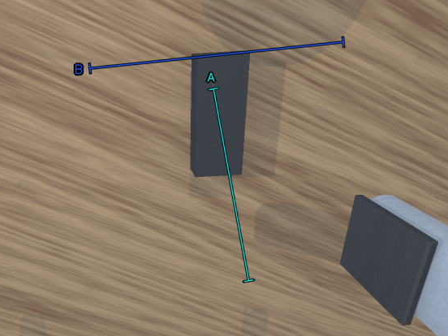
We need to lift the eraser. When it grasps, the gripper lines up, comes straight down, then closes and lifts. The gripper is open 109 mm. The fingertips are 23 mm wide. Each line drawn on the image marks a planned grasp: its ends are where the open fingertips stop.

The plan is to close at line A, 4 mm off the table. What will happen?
A finger hits the eraser on the way in.
